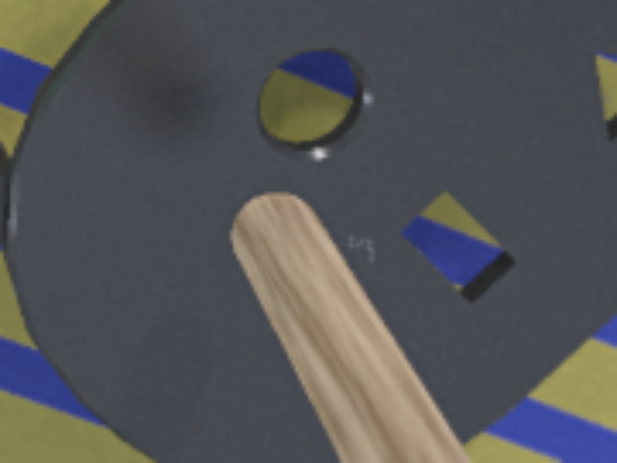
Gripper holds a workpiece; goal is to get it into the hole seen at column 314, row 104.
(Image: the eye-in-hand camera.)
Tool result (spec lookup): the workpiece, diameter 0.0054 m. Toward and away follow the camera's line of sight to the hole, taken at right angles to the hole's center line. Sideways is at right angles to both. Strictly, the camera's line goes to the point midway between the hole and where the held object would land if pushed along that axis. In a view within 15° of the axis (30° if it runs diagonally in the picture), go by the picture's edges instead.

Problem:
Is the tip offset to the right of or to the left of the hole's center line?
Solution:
left
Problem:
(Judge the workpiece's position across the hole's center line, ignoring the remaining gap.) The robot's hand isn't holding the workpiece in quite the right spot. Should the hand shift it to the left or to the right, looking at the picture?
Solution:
It should shift it to the right.
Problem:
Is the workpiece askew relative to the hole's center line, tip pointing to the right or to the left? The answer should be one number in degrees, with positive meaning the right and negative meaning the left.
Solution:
3
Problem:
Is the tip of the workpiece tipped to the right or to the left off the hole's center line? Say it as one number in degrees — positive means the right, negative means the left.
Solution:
3
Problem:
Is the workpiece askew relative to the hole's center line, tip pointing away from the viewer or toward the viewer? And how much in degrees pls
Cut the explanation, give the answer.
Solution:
away, 9°
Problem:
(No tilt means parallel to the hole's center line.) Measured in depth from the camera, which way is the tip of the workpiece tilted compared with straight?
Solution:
Away from the camera
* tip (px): (275, 234)
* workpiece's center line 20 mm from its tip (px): (371, 402)
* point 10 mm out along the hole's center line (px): (381, 178)
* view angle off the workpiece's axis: 28°
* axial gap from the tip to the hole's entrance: 8.7 mm
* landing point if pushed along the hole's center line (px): (224, 167)
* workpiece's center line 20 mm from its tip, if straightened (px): (426, 433)
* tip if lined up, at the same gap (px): (372, 167)
